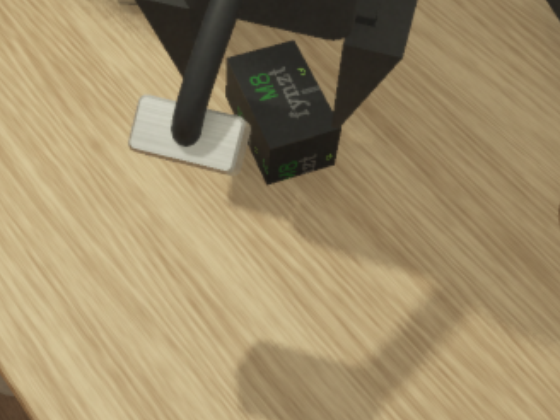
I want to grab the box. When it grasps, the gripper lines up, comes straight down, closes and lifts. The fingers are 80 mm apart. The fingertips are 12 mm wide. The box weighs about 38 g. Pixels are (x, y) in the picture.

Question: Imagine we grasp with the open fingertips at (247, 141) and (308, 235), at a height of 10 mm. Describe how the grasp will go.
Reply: A finger hits the box on the way in.
